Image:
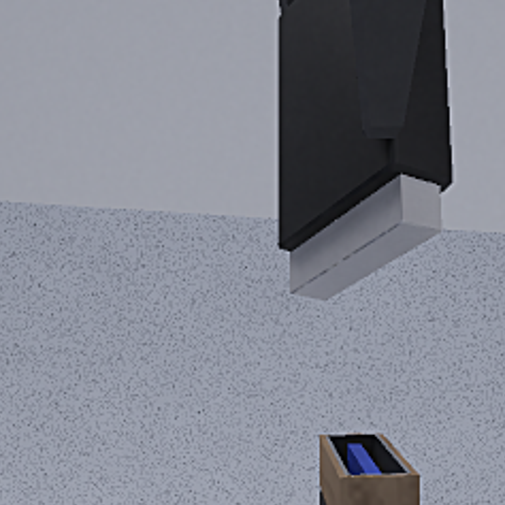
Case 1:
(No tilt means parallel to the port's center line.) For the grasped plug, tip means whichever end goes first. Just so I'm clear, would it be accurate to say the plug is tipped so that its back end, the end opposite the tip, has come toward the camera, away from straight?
No
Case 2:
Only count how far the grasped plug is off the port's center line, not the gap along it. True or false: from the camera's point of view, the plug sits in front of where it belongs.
False
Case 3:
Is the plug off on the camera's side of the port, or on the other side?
the other side
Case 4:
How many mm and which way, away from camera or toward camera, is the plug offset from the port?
5.5 mm away from the camera.
